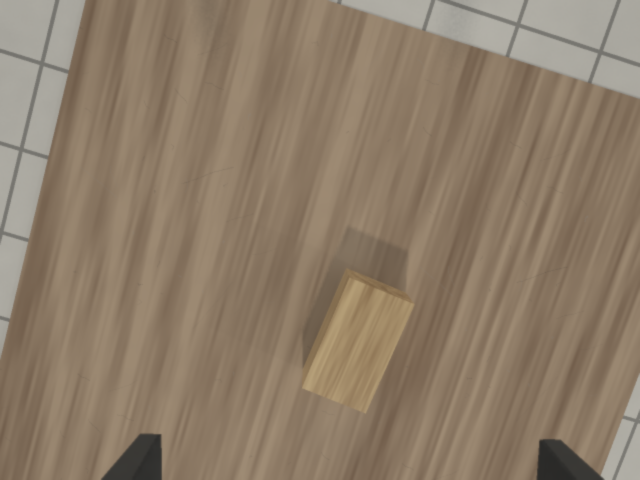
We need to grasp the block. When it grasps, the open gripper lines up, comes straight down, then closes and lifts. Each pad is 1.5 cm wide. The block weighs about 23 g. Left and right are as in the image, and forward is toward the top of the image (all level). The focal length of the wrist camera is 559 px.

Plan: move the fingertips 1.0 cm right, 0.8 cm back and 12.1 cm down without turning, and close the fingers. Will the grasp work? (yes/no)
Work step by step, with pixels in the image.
Open fingertips: (258, 339) and (451, 342)
Their height above the table: 1.4 cm
Way in: clear.
The fingers overlap it by 0.9 cm from their tips.
Width at the pads: 3.7 cm
Once gripped, the pads press on it about 5° from head-on.
Weight: about 23 g
Center of mass: (355, 338), 0.1 cm horizontally from the middle of where it's gripped
The pads can hold that.
Answer: yes
